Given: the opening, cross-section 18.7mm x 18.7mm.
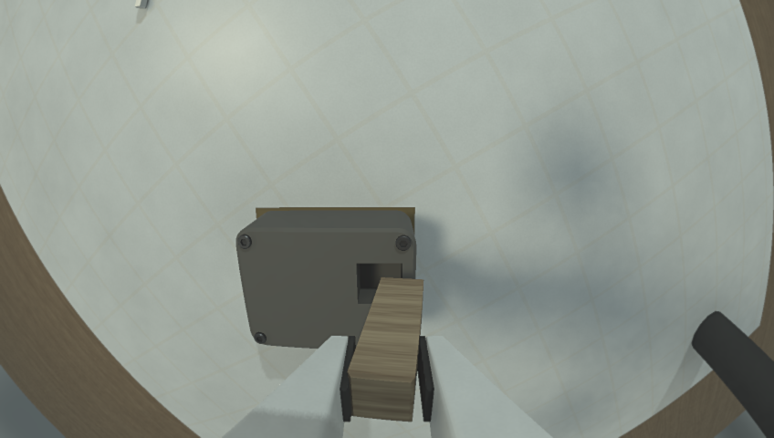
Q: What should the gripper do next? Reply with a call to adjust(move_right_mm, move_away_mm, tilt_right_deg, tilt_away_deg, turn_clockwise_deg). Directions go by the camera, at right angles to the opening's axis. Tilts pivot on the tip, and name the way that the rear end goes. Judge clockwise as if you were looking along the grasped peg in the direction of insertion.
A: adjust(-9.1, -2.2, 8, 0, 0)
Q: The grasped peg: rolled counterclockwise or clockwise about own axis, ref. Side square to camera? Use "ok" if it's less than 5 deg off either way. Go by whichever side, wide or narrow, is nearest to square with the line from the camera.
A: Counterclockwise
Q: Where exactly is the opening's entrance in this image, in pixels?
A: (379, 284)
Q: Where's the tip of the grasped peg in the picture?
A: (402, 296)
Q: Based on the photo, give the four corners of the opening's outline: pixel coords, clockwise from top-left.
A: (356, 263), (402, 263), (401, 303), (357, 303)
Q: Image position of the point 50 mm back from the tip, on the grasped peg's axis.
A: (385, 379)
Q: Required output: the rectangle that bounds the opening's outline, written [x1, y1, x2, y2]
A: [356, 263, 402, 303]
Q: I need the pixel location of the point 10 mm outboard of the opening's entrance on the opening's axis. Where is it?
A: (379, 295)
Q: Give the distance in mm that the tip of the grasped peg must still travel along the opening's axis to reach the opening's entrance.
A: 7.0 mm
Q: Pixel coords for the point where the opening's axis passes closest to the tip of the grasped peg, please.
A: (379, 291)
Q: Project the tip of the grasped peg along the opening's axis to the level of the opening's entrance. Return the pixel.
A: (401, 288)
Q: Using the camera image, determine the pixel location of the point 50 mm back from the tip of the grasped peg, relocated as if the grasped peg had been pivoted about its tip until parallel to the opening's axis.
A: (409, 379)
